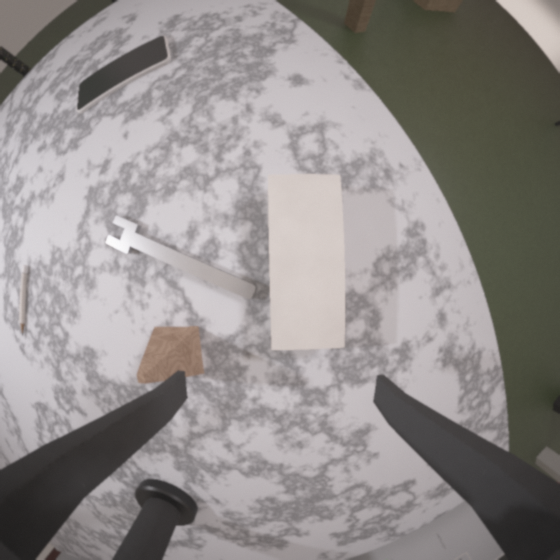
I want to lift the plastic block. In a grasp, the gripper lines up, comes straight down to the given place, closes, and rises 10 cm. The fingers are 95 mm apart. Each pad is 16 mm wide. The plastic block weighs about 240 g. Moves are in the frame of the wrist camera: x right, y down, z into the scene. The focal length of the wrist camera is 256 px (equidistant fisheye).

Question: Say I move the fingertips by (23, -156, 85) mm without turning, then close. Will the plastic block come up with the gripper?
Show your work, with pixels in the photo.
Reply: Open fingertips: (251, 159) and (360, 164)
Their height above the table: 21 mm
Way in: clear.
Between the pads: nothing. They close 9 mm to the side of it.
Answer: No
